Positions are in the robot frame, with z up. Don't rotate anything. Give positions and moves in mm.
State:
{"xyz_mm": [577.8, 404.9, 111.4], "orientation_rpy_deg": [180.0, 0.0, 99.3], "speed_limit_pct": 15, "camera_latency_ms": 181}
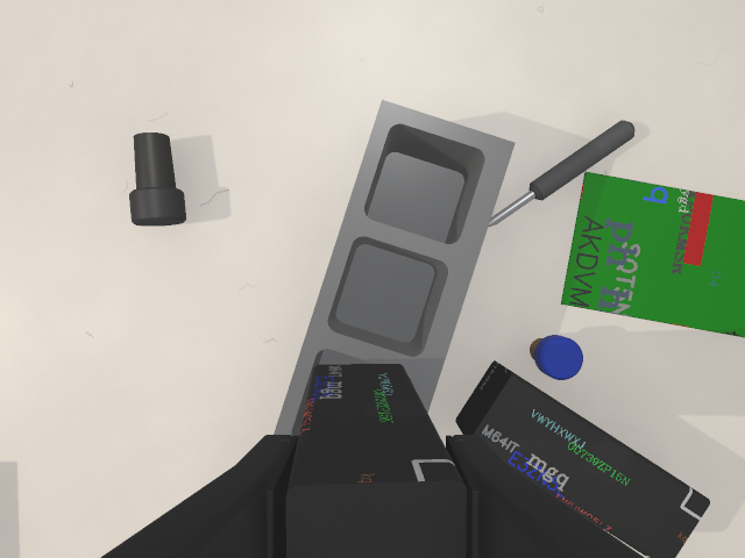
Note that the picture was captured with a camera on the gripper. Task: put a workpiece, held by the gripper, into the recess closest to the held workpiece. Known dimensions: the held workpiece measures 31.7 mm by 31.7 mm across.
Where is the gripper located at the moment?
[577.8, 404.9, 111.4]
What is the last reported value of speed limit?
15%
